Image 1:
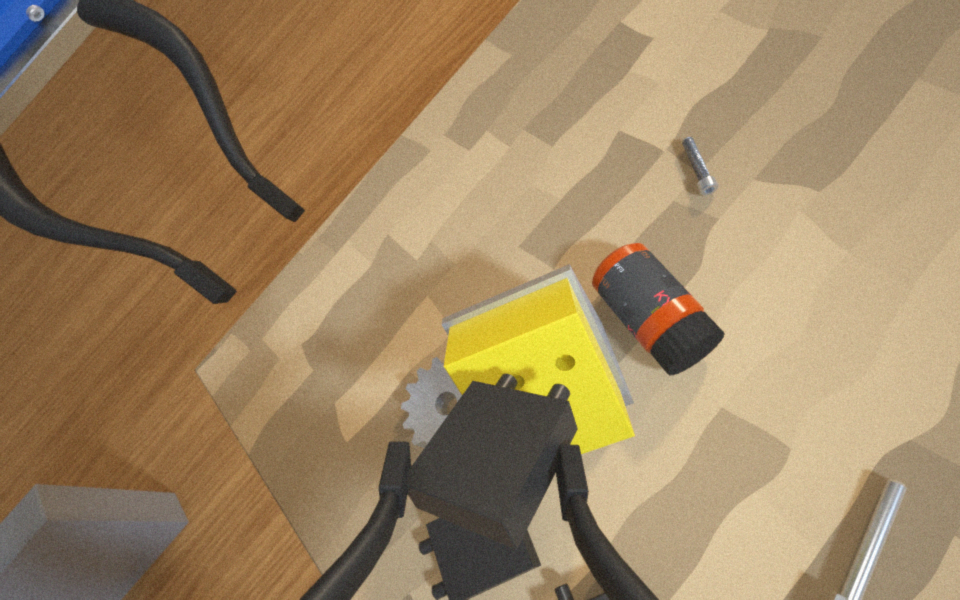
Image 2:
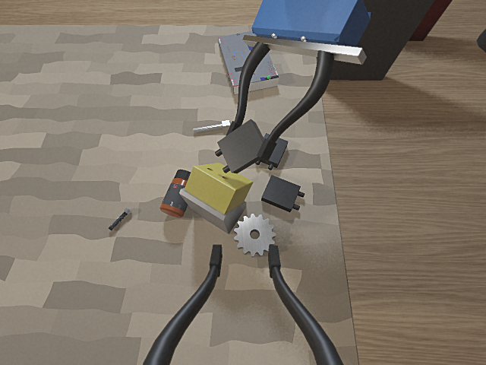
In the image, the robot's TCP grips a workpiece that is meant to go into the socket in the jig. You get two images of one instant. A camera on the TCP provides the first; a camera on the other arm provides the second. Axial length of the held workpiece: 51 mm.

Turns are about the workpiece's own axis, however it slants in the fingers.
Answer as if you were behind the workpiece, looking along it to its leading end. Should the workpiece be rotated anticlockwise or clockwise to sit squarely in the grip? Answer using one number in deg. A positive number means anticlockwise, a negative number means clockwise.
-21
